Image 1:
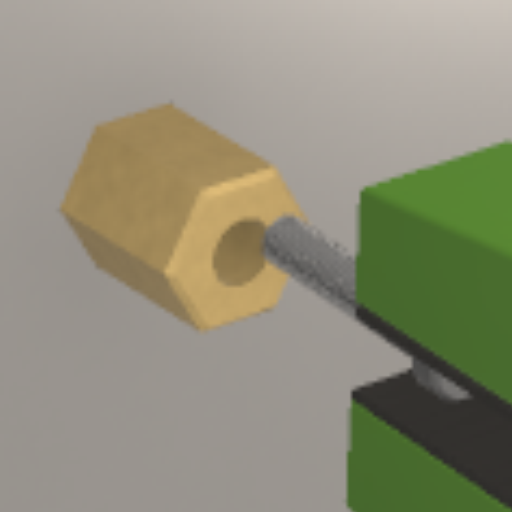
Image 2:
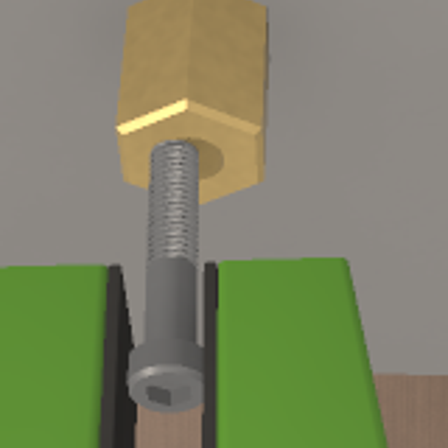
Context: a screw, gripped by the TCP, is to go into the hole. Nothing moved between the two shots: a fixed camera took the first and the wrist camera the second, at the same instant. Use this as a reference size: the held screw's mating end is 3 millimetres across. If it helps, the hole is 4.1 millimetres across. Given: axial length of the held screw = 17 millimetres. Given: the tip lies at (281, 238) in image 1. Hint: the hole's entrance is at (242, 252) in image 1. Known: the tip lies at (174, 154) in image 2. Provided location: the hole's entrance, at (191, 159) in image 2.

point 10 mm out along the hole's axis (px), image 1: (352, 320)
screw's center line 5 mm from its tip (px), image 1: (336, 274)
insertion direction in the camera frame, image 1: [-0.62, -0.45, 0.65]
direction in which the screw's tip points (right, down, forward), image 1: [-0.61, -0.48, 0.63]
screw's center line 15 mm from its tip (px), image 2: (169, 366)
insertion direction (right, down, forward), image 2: [0.04, -0.80, 0.60]
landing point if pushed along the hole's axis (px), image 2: (175, 139)
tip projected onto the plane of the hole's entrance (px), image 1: (269, 230)
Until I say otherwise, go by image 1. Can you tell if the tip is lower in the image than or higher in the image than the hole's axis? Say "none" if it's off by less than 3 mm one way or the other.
none
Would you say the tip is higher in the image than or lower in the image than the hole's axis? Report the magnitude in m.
higher, 0.0018 m
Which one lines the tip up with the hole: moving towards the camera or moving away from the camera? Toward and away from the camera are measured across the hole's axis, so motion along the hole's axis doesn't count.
towards
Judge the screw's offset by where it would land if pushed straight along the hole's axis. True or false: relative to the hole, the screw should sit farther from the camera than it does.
False
